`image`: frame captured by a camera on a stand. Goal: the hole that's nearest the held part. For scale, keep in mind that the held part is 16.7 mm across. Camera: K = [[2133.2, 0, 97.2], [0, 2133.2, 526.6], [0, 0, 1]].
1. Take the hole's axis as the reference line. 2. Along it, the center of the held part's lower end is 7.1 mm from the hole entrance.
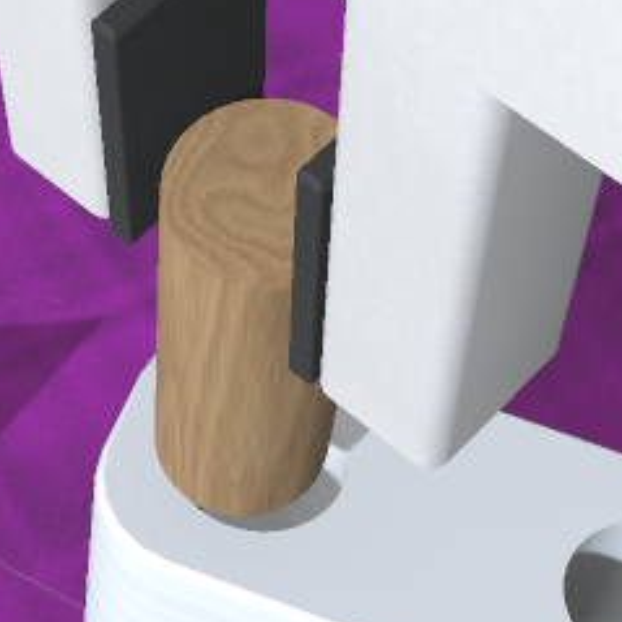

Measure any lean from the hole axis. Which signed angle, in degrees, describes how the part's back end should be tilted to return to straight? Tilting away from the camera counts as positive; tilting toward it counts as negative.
+11°
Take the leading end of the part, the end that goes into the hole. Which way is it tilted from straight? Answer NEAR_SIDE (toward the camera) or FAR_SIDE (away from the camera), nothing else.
FAR_SIDE
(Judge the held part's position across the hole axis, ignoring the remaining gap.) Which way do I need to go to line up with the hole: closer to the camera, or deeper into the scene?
Deeper into the scene.
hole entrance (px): (258, 456)
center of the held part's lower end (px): (241, 436)
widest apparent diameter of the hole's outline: 179 px
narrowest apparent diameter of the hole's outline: 146 px
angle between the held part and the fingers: 5°
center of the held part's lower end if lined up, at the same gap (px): (266, 415)
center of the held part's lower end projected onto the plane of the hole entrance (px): (234, 476)
